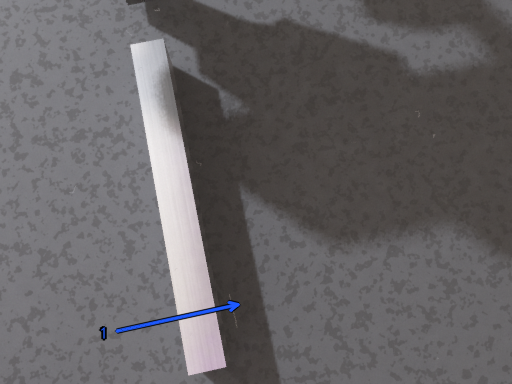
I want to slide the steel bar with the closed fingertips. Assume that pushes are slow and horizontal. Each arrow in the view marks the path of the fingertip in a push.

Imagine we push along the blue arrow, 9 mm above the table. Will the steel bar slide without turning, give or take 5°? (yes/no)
no
